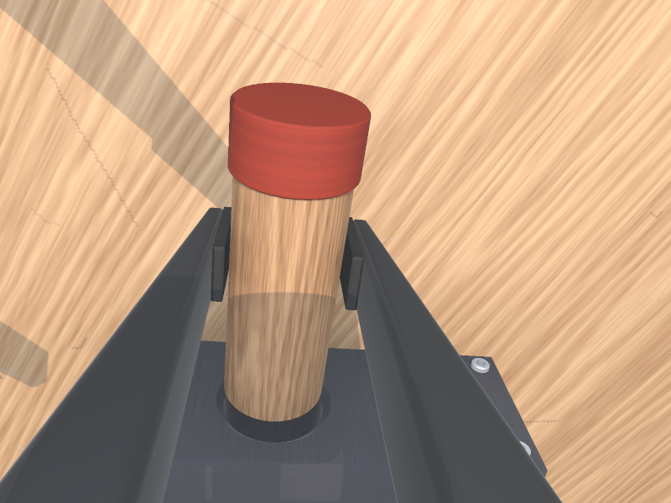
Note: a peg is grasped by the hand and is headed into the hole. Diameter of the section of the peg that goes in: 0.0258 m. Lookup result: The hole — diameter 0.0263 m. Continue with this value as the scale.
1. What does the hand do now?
Tilt the peg's back end 4 degrees farther from the camera, pivoting on its tip. Move the peg 0.5 mm right and 2.5 mm closer to the camera. Then slide it straight in.
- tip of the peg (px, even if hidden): (272, 389)
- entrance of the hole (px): (274, 399)
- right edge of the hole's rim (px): (323, 403)
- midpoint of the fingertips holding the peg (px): (286, 235)
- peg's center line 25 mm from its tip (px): (280, 315)
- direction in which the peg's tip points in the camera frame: [-0.13, 0.85, 0.51]
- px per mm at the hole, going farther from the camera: 2.6
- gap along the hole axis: 1.3 mm
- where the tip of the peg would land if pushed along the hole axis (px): (272, 393)
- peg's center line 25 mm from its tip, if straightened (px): (280, 311)
